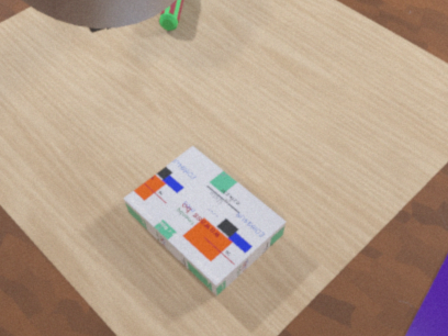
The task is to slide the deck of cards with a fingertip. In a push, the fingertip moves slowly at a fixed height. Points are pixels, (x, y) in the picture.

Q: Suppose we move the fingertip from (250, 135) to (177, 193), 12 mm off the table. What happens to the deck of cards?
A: It slides, and turns counterclockwise by about 40° (seen from above).
